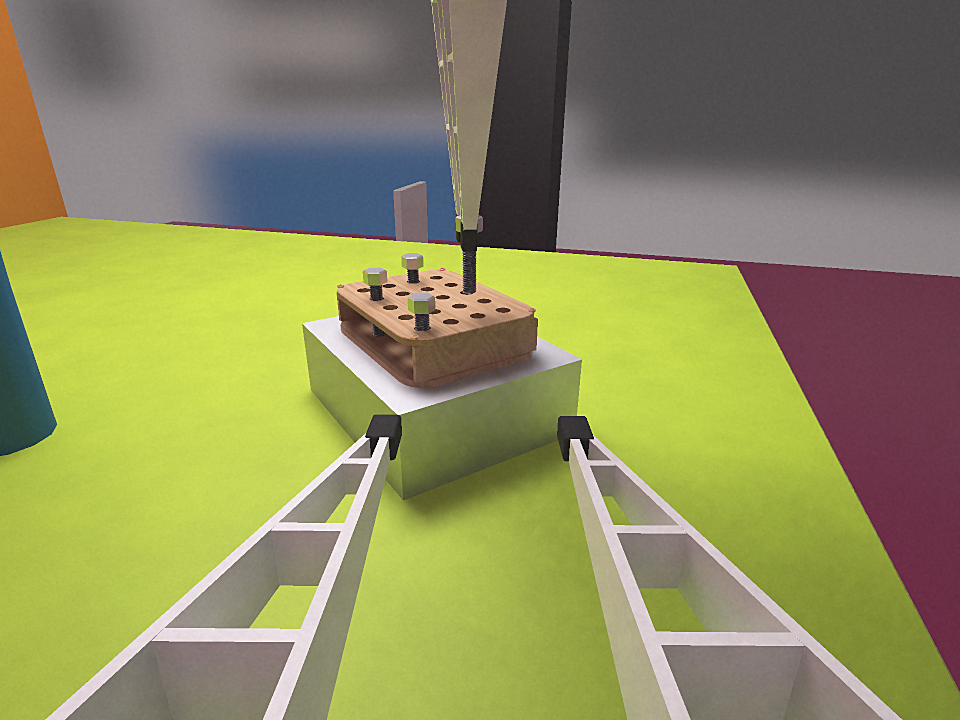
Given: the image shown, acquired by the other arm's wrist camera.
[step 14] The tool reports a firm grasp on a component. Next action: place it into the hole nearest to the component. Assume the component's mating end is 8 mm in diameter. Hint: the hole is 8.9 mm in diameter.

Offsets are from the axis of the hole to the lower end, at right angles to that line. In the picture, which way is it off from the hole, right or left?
left

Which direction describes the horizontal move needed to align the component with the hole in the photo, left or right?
Right
